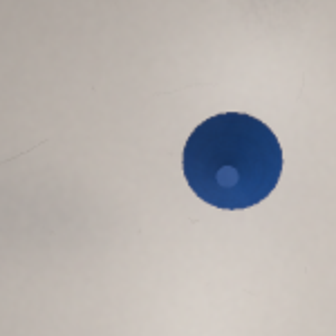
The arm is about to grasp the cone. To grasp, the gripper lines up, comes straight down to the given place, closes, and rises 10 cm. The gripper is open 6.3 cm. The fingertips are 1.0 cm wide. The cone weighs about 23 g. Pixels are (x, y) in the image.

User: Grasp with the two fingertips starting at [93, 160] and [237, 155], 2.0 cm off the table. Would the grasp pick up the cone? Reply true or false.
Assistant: false
